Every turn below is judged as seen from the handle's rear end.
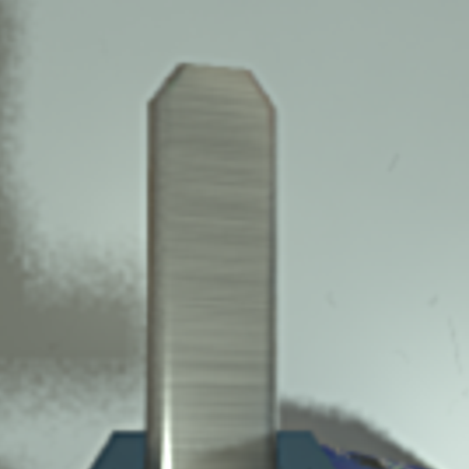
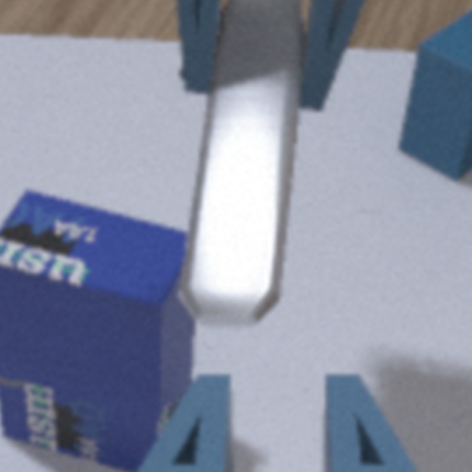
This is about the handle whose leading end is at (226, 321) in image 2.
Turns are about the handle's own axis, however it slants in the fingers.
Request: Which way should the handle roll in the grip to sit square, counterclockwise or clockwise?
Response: Counterclockwise
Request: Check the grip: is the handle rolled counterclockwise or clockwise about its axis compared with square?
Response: Clockwise
